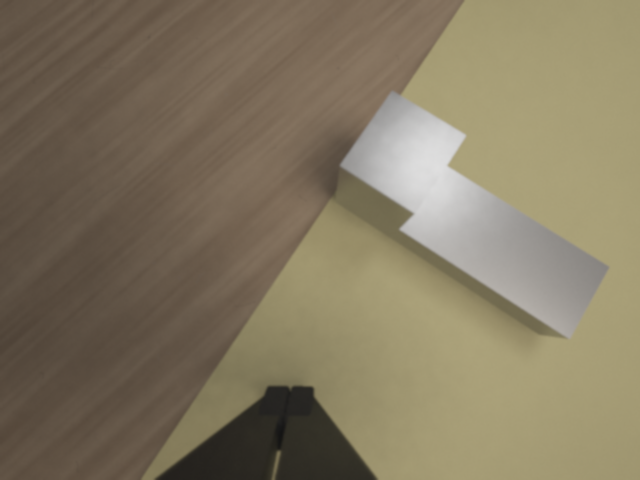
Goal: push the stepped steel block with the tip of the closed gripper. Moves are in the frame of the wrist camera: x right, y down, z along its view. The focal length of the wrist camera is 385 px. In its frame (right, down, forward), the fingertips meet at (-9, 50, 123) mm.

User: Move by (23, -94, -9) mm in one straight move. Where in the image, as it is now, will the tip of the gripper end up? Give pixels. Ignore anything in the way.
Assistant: (365, 90)

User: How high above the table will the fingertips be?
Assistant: 32 mm

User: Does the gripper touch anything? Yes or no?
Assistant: Yes
